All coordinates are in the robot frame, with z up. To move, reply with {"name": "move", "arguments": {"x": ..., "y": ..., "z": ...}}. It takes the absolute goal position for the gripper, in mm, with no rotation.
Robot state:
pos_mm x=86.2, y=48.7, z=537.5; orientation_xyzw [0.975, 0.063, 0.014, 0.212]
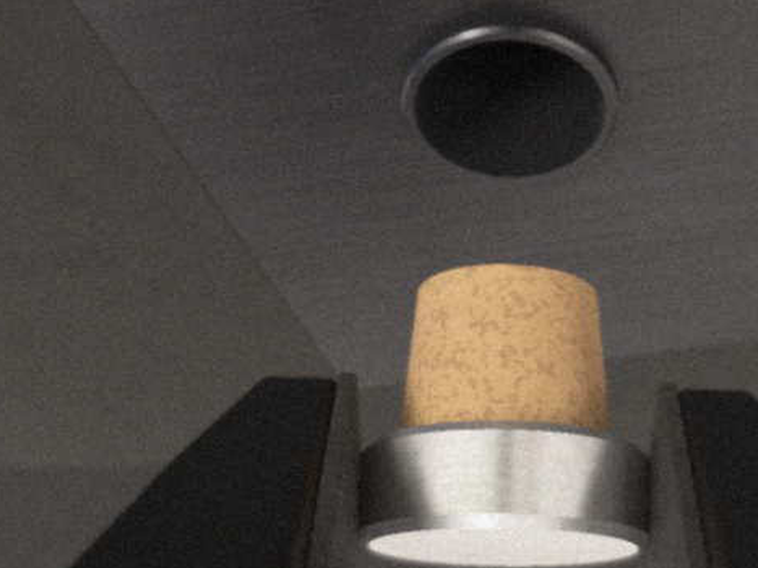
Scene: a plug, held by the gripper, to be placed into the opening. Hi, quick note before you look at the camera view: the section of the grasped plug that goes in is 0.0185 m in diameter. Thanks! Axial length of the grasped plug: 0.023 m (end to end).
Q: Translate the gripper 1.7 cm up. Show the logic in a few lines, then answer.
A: Now at x=86.2, y=48.7, z=537.5
Move by x=0.0, y=0.0, z=17.0
x: 86.2 + 0.0 = 86.2
y: 48.7 + 0.0 = 48.7
z: 537.5 + 17.0 = 554.5
Answer: {"name": "move", "arguments": {"x": 86.2, "y": 48.7, "z": 554.5}}
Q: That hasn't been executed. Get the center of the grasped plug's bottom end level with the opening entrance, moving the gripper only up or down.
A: {"name": "move", "arguments": {"x": 86.2, "y": 48.7, "z": 515.7}}
